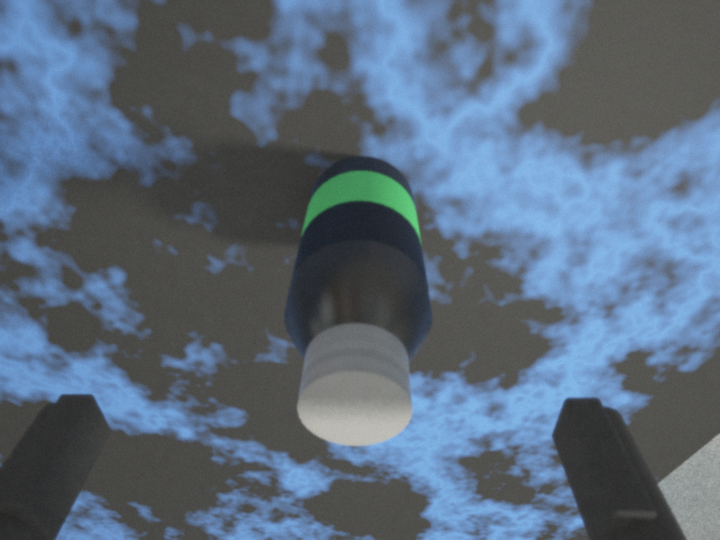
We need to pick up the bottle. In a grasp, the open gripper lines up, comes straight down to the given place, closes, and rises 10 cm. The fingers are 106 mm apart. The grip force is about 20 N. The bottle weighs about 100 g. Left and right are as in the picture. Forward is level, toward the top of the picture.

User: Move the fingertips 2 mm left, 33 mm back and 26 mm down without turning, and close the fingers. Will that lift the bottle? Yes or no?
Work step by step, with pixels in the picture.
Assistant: Open fingertips: [168, 410] and [499, 413]
Their height above the table: 86 mm
Way in: clear.
Between the pads: nothing. They close 7 mm to the side of it.
Answer: No

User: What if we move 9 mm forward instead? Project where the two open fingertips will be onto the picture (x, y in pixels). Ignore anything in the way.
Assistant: [92, 387] and [566, 391]

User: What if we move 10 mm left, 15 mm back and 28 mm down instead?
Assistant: [129, 367] and [480, 369]
